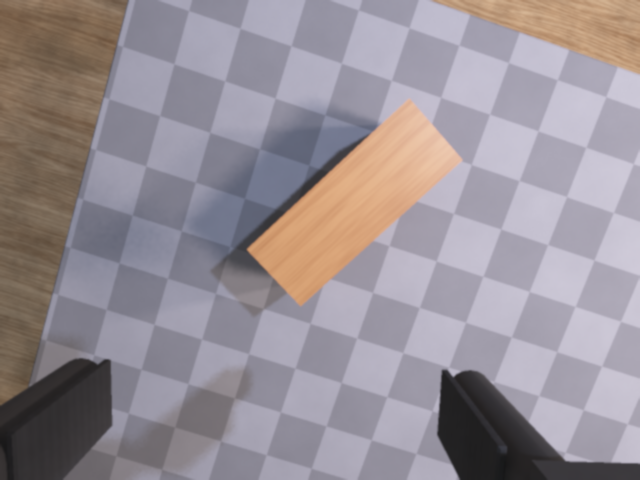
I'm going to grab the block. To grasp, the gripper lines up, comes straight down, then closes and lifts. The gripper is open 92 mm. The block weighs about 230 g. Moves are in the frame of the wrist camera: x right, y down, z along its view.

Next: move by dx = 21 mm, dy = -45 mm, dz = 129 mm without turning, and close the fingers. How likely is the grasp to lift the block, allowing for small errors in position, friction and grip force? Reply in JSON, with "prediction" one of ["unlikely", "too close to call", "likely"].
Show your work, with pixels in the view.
Open fingertips: (259, 237) and (406, 242)
Their height above the table: 45 mm
Way in: a finger hits the block at (252, 247).
Answer: {"prediction": "unlikely"}

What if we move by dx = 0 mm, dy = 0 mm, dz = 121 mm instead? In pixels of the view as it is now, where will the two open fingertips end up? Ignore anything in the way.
(223, 310) and (375, 315)

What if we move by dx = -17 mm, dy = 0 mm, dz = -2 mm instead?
(46, 396) and (378, 406)

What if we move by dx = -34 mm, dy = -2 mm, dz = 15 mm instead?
(32, 366) and (317, 375)

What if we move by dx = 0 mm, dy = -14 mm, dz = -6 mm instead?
(100, 348) and (447, 359)

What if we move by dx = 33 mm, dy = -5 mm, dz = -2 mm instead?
(226, 378) and (557, 388)

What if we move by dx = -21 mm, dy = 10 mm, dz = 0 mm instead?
(37, 429) and (364, 438)

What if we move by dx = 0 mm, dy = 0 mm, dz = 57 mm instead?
(185, 338) and (396, 345)
